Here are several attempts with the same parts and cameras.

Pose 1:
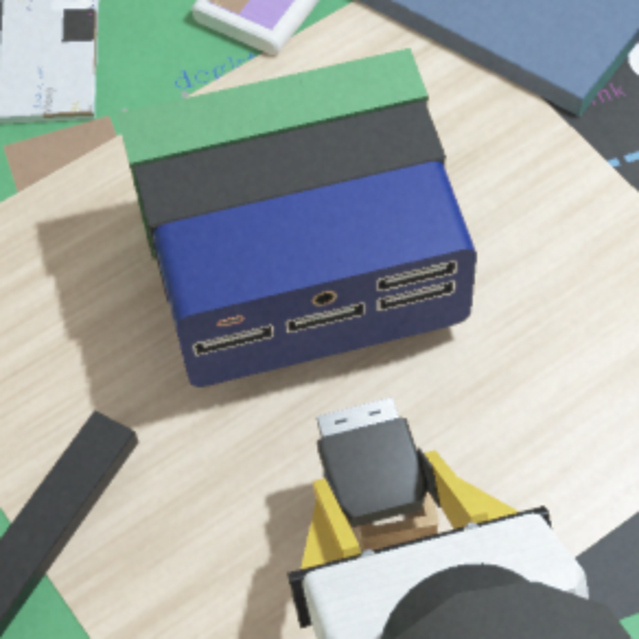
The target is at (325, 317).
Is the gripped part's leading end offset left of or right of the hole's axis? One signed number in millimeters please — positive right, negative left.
0.0
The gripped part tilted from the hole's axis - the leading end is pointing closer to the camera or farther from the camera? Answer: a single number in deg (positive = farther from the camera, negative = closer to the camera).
0
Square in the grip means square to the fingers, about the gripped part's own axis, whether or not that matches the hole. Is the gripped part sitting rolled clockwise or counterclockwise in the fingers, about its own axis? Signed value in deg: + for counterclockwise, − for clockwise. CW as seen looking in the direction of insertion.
0
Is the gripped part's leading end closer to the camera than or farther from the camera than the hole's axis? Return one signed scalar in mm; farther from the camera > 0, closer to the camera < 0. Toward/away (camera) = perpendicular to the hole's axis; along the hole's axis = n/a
0.0

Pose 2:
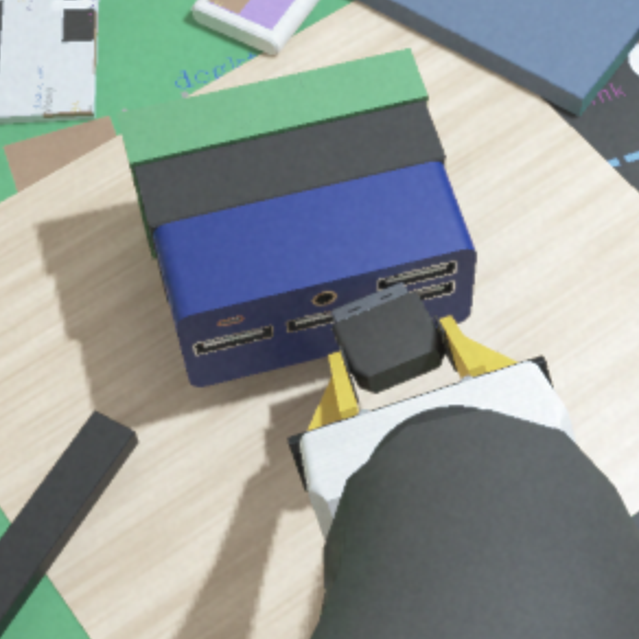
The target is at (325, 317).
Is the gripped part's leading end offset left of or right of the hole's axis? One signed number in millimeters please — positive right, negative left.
+17.4
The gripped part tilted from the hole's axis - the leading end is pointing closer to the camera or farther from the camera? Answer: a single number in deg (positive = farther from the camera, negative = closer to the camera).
+20
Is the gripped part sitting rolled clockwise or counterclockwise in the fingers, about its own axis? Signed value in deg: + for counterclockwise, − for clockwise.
+1
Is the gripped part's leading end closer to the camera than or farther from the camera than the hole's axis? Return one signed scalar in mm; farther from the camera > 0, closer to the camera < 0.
-9.0

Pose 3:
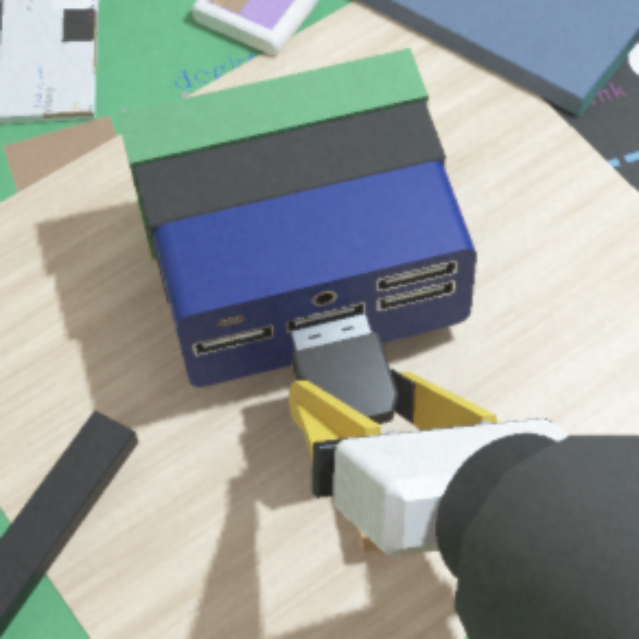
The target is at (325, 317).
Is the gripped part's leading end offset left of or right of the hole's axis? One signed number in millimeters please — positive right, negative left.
0.0
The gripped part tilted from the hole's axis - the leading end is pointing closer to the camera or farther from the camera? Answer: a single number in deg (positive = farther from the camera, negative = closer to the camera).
0
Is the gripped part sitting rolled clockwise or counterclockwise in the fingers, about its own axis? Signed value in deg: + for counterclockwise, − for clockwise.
+18
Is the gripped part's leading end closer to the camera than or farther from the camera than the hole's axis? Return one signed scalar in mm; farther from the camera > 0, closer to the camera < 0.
-0.2

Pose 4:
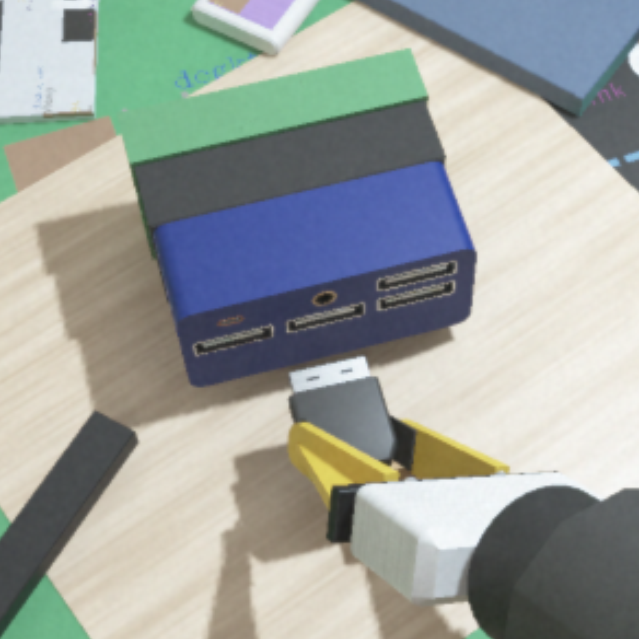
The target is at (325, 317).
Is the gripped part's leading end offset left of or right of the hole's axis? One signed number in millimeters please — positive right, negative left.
-5.3
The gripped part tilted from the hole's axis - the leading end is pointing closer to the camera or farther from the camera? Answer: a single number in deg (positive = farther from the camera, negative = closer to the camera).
-1
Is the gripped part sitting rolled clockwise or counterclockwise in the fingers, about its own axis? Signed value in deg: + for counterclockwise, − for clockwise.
+22
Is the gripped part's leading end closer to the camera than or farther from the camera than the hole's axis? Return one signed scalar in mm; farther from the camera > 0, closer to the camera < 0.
-3.7

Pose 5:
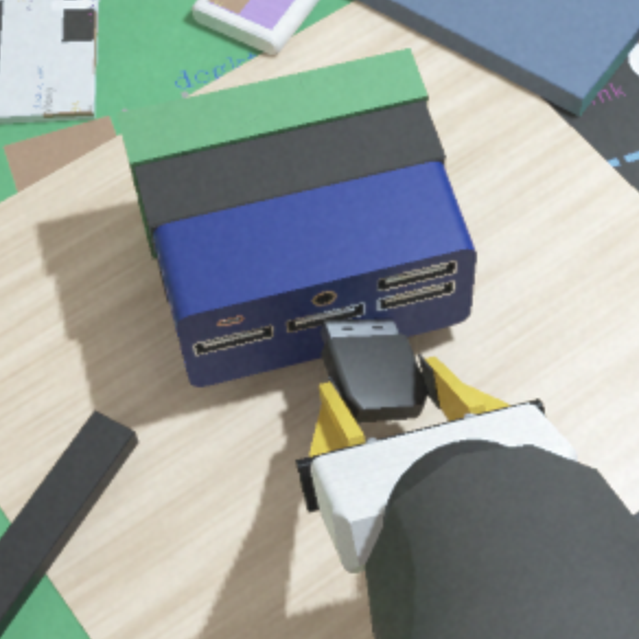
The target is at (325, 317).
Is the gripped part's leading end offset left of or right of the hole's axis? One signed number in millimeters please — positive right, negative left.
+10.6
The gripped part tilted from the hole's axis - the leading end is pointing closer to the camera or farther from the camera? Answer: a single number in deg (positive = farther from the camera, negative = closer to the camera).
+5
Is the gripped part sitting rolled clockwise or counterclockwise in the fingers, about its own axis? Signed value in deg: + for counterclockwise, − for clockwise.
-20
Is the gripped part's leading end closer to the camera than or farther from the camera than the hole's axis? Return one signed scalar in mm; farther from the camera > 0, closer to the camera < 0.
+11.5

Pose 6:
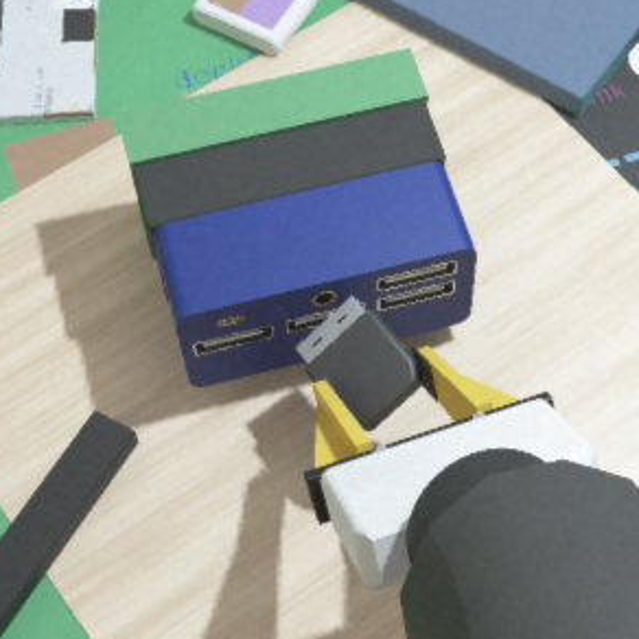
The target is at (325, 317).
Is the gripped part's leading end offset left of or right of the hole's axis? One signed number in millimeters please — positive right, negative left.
-0.3
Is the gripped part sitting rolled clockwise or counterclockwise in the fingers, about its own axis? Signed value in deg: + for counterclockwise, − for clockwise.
+26
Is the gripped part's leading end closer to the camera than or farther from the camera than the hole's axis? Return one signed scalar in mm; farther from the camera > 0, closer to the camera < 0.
-6.3
